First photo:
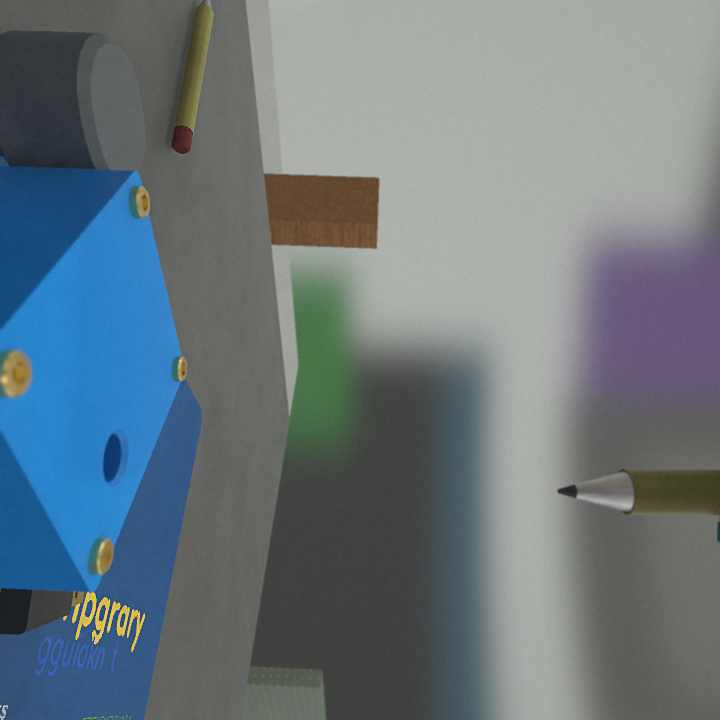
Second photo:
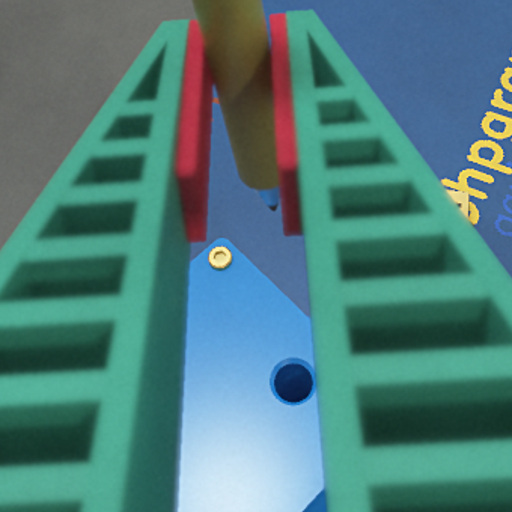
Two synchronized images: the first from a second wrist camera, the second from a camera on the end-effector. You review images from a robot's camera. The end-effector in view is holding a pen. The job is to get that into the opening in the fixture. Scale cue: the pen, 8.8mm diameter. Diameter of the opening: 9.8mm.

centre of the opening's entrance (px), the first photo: [116, 458]
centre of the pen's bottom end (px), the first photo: [558, 491]
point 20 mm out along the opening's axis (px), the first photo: [213, 462]
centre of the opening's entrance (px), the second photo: [293, 381]
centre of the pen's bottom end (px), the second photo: [273, 209]
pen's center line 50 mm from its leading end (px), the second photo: [229, 11]
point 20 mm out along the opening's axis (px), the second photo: [287, 349]
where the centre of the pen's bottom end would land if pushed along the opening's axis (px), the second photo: [303, 392]
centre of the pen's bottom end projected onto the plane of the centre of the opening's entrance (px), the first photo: [109, 471]

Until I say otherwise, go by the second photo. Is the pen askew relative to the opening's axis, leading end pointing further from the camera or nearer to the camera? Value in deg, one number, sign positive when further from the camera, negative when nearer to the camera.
-0.9

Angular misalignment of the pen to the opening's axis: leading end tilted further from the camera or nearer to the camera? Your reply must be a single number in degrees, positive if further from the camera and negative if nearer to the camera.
-0.9

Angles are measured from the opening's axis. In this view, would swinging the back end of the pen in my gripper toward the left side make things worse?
Yes

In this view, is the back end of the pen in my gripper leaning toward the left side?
Yes

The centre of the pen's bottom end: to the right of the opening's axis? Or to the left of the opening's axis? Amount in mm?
right, 1.9 mm

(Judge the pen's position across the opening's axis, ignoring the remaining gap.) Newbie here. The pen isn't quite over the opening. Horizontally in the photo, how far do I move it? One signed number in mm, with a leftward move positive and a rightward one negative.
+1.9 mm

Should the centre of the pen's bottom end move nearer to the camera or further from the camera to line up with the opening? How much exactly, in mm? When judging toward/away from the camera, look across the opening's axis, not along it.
further, 3.2 mm
